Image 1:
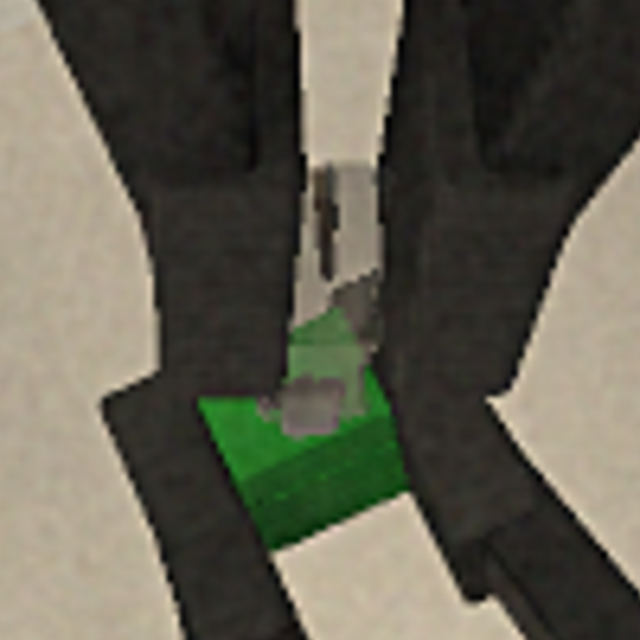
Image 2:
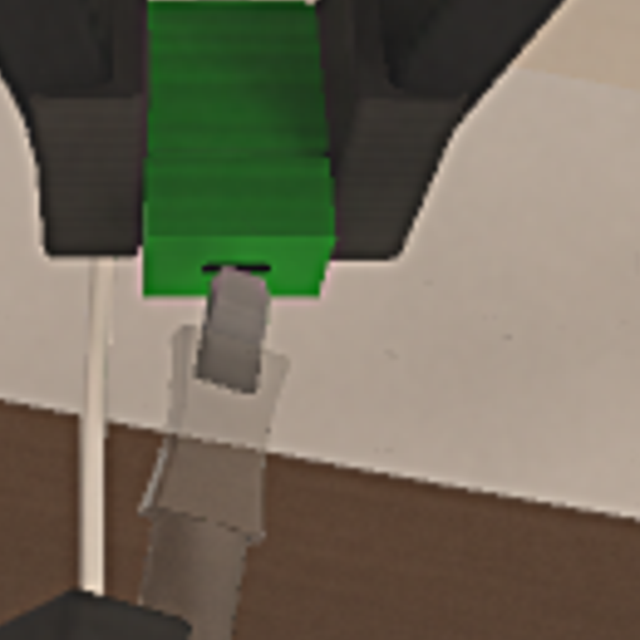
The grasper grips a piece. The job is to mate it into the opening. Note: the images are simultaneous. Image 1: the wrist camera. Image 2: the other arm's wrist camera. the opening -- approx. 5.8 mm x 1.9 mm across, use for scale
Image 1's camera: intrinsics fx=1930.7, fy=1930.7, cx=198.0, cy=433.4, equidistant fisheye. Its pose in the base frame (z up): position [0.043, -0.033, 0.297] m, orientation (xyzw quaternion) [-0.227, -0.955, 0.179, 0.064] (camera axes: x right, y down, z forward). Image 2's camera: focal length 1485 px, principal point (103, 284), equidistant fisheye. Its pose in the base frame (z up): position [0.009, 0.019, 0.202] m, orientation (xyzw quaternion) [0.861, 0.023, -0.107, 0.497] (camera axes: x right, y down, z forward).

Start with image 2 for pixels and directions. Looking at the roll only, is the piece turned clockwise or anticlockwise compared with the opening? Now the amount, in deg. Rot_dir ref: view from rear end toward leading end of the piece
Unclear from this view: somewhere between 37.0° clockwise and 9.0° clockwise. A closer look or another angle would help.
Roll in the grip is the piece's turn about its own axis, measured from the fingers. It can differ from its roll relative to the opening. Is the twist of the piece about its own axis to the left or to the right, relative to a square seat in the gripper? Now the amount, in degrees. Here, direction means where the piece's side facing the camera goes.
Unclear from this view: somewhere between 15.0° left and 14.0° right. I'd look again from closer, or from another side.
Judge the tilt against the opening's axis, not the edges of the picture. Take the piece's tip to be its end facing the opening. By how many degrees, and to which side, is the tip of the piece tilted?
10.4° to the right
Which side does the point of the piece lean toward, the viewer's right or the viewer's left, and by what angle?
The viewer's right, 10.4°
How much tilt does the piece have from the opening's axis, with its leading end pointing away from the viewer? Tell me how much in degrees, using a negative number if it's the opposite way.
+1.9
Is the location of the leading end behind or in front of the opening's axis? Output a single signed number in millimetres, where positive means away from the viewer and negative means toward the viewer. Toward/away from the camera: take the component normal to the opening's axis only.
-5.3
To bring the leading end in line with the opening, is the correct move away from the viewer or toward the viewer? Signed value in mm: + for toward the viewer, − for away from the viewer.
-5.3
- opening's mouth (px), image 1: (287, 393)
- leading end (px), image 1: (308, 431)
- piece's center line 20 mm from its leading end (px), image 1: (322, 328)
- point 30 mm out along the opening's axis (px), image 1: (235, 250)
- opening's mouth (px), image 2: (236, 269)
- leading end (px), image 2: (243, 274)
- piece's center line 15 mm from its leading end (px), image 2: (214, 452)
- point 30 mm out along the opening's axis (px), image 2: (250, 628)
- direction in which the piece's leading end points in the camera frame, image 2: [0.18, -0.87, 0.45]
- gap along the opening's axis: 3.2 mm
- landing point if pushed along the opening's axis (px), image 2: (241, 238)
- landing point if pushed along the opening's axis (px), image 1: (312, 444)
